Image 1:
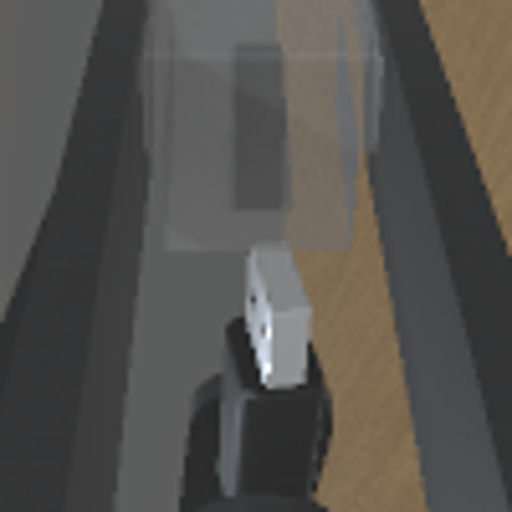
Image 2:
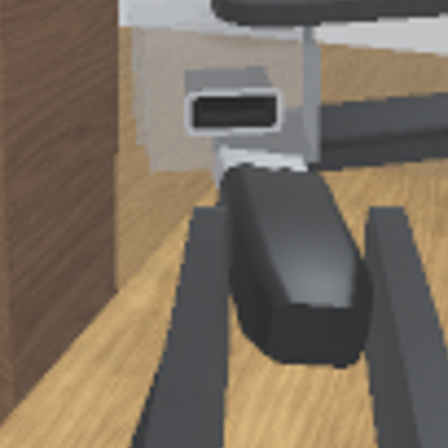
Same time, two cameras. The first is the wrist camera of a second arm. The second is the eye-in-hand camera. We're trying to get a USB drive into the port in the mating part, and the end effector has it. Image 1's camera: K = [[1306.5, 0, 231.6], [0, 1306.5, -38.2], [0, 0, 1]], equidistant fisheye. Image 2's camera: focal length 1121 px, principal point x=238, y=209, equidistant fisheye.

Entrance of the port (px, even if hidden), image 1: x=257, y=171
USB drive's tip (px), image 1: x=280, y=275
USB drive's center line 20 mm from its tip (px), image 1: x=270, y=397
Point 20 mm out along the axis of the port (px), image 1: x=255, y=307
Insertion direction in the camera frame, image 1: [0.00, -0.88, -0.48]
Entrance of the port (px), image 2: x=234, y=112
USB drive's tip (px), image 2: x=257, y=166
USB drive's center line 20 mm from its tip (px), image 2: x=280, y=229
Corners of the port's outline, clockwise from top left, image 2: x=190, y=97, x=276, y=93, x=276, y=126, x=191, y=130
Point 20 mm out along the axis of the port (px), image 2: x=251, y=169
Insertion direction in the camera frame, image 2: [-0.12, -0.46, 0.88]
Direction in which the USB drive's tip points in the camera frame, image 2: [-0.13, -0.42, 0.90]
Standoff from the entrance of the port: 14 mm
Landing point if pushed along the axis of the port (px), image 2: x=245, y=128
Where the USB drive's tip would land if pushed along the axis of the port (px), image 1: x=283, y=181
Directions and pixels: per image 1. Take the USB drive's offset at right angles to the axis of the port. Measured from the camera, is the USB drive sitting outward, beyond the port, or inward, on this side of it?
Inward
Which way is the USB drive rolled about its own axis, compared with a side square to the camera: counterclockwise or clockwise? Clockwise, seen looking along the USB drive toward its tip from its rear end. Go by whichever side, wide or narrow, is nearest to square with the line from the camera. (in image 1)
Clockwise
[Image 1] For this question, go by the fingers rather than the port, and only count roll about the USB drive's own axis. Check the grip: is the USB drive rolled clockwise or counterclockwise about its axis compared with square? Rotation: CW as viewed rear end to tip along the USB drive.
Clockwise
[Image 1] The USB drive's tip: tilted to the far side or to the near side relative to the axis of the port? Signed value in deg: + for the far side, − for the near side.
1
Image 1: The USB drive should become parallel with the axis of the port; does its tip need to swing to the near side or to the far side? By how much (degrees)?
1 degree to the near side
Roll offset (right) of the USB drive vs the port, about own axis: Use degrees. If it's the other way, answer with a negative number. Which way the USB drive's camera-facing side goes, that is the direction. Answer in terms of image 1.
11
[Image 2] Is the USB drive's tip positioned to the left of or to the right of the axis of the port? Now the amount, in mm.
1 mm right
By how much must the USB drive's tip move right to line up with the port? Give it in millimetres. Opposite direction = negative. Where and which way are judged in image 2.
-1
